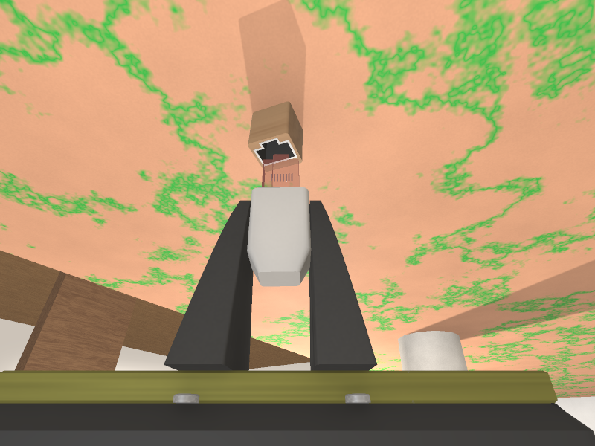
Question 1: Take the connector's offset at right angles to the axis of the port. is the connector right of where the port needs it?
yes
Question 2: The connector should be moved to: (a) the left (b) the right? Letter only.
a
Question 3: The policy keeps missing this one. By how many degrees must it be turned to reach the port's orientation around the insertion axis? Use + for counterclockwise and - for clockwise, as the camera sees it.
20.9°
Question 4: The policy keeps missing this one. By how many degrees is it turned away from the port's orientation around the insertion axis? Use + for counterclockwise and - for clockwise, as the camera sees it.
-20.9°
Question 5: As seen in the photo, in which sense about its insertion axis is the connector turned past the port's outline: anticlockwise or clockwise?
clockwise
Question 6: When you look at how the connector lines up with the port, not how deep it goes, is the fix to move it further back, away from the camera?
Yes
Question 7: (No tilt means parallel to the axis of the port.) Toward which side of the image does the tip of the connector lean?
Left
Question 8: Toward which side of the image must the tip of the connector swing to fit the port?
Right
